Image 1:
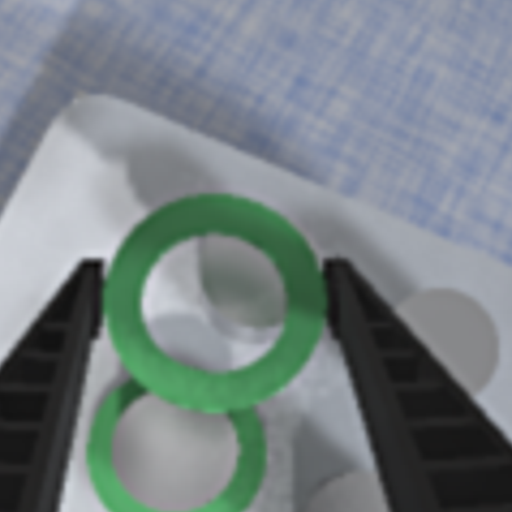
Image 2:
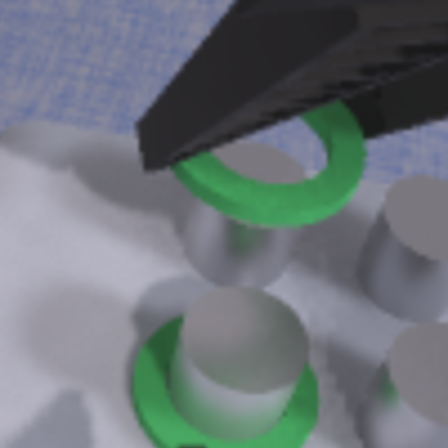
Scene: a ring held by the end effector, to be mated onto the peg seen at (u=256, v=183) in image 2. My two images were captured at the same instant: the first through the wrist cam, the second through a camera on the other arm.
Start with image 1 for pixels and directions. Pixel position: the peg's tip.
(259, 268)
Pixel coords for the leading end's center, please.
(214, 304)
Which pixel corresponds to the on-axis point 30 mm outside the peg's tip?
(269, 229)
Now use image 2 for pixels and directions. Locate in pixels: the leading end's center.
(262, 149)
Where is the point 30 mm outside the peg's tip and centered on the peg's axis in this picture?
(288, 79)
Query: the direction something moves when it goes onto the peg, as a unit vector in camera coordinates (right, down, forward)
[-0.07, 0.62, 0.78]
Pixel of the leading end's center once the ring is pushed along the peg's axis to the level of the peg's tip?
(235, 233)
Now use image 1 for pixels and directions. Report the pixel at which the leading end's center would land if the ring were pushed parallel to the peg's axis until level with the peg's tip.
(212, 327)
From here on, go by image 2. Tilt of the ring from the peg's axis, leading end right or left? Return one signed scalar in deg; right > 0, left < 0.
0
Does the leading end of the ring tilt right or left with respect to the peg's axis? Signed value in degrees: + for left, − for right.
0
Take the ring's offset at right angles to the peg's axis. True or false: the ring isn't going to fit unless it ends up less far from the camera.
False
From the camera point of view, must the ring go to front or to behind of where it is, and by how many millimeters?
To behind, 15 mm
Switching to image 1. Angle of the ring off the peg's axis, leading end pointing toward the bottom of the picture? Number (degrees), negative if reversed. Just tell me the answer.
0
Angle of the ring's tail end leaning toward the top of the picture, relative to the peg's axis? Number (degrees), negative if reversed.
0
